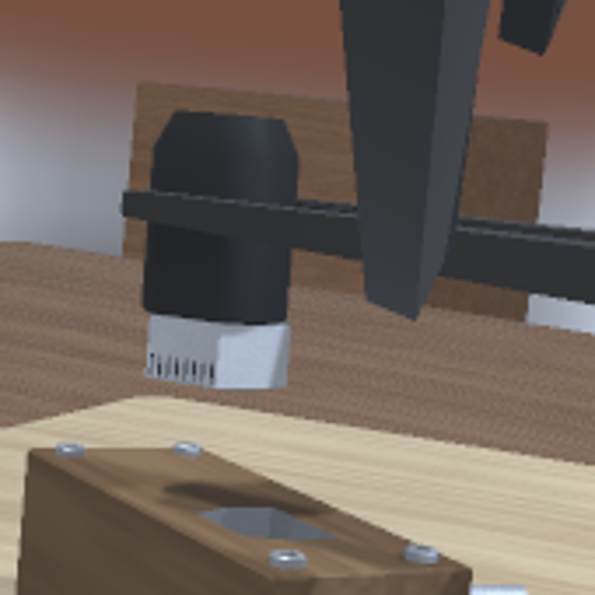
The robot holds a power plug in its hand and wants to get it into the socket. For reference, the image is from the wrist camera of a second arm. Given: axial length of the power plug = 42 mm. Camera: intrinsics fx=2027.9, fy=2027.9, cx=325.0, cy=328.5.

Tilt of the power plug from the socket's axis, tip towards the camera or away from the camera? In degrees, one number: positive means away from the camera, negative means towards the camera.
-2
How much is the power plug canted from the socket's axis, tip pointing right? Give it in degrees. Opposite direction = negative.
1
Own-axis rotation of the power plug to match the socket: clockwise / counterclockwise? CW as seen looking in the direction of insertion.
clockwise
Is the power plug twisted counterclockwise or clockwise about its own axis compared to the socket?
counterclockwise
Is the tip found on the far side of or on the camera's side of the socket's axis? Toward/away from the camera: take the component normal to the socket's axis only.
far side
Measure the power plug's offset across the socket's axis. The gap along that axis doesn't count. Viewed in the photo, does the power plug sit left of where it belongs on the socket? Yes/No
Yes
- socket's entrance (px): [262, 523]
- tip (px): [208, 381]
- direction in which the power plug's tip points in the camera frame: [-0.08, 0.99, 0.08]
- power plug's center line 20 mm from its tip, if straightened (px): [220, 256]
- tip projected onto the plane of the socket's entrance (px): [197, 494]
